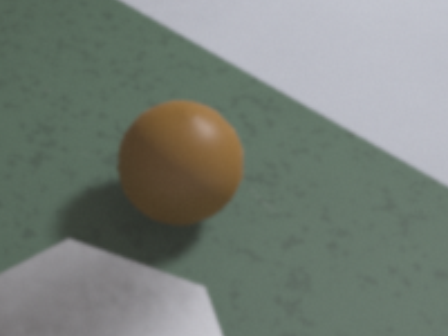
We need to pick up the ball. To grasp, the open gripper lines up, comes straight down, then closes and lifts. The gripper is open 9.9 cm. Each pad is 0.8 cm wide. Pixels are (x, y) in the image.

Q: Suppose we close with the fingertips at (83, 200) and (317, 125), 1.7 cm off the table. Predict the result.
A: It's held firmly, and lifts cleanly.
